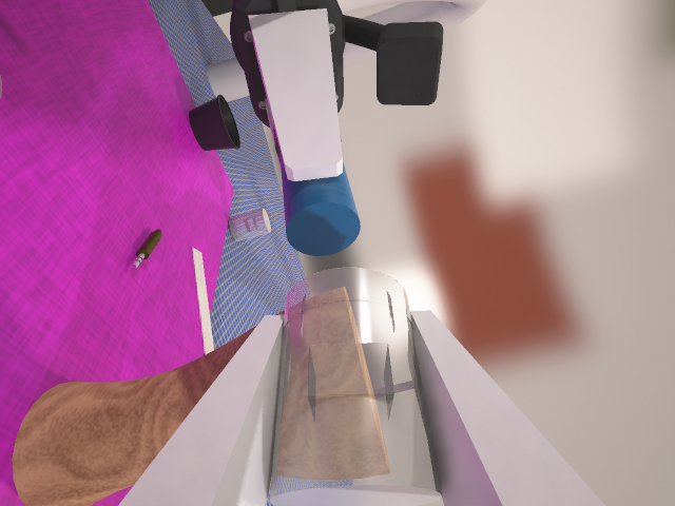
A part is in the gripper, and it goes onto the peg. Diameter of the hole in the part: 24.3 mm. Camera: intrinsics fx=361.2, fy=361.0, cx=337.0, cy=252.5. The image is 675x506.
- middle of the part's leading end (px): (346, 304)
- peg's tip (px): (323, 231)
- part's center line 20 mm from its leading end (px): (349, 376)
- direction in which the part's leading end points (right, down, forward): [-0.02, -0.75, 0.66]
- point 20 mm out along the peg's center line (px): (333, 284)
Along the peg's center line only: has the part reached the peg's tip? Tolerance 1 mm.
no
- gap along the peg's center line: 22.9 mm
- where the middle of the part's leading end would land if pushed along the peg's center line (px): (334, 244)
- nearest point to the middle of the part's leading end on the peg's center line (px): (334, 292)
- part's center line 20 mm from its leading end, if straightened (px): (360, 375)
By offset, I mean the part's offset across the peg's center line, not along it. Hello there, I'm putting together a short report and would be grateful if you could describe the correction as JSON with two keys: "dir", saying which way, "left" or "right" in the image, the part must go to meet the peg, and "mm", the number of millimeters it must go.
{"dir": "left", "mm": 2.6}
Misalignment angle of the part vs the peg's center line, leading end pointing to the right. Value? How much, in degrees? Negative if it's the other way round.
+7.3
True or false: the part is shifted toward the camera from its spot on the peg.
False
